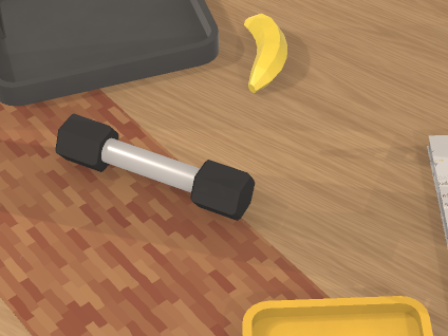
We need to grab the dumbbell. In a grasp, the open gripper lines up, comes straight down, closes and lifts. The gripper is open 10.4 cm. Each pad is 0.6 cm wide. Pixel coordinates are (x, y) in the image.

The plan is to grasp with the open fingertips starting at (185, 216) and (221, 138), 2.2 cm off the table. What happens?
It slips out of the fingers as they lift.
